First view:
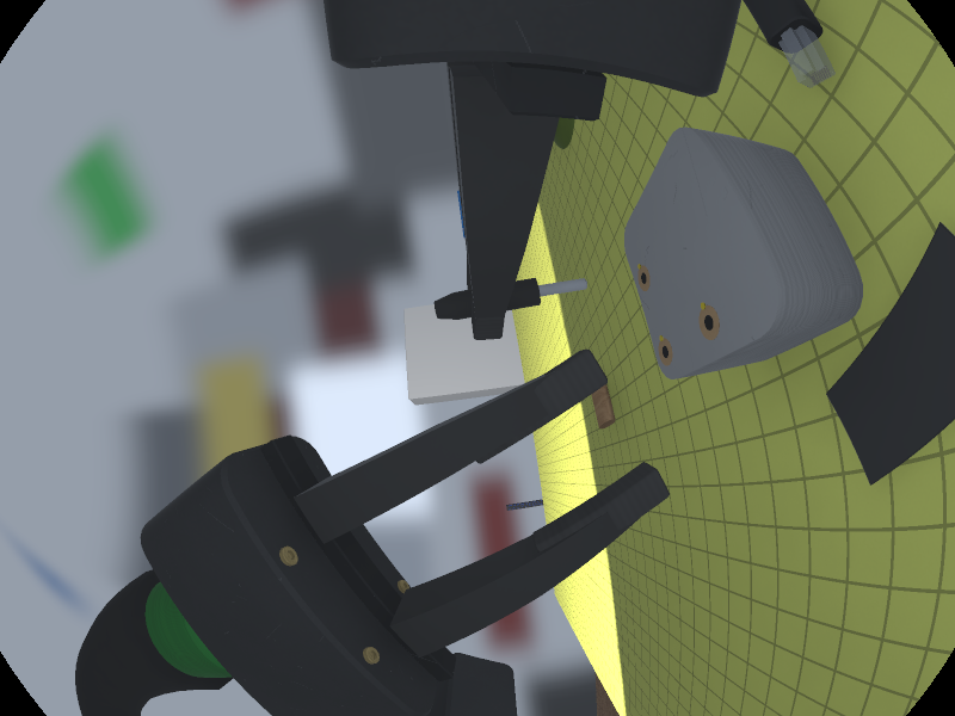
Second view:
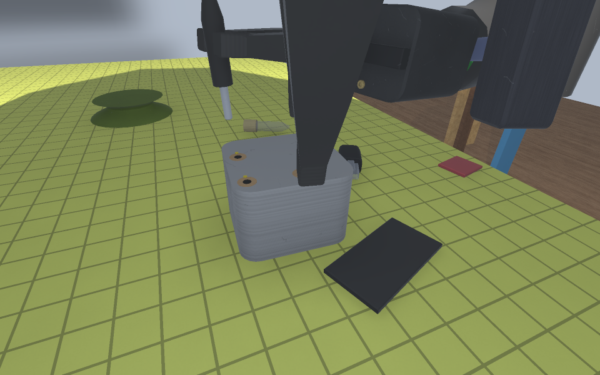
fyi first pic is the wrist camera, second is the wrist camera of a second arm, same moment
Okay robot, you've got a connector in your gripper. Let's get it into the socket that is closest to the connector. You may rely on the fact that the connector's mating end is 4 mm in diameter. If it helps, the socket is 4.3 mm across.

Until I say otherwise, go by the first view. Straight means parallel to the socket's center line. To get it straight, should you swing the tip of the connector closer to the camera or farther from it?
farther
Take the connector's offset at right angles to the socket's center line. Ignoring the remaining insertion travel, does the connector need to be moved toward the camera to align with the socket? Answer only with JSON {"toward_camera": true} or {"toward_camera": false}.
{"toward_camera": true}
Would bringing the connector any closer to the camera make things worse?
No
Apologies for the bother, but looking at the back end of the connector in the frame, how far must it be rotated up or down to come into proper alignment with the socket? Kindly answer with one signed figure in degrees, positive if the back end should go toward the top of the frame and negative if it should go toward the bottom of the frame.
+3°
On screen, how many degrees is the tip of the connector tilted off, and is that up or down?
3°, up
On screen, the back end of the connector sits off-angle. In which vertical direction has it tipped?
Down
